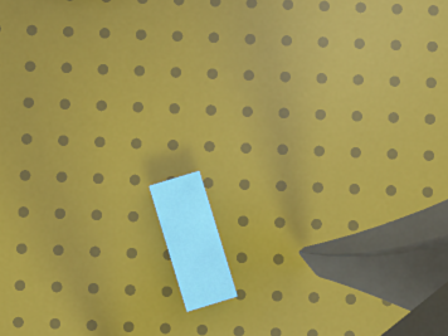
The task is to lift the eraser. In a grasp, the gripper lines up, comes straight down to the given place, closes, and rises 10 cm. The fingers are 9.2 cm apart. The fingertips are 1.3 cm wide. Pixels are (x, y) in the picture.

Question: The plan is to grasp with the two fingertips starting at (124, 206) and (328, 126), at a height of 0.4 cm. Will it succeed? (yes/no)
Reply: no
